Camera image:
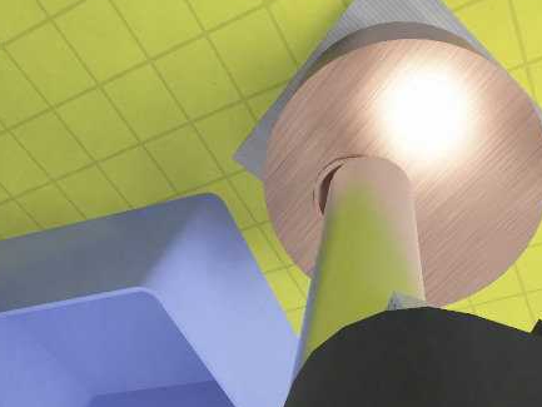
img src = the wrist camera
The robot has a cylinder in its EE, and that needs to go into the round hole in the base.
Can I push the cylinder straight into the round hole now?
Not yet. Swing the cylinder's tail end 2.8 degrees toward the viewer, pivoting on its tip. Move the cylinder 4.5 mm to the left and 12.4 mm away from the viewer. Then guide it straight in.
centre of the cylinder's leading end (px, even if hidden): [370, 193]
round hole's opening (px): [357, 199]
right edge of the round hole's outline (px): [396, 201]
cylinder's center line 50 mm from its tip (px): [367, 280]
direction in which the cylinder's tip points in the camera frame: [-0.01, -0.56, 0.83]
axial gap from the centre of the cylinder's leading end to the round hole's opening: 24.1 mm
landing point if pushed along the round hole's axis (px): [370, 168]
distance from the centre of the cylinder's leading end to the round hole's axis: 13.2 mm
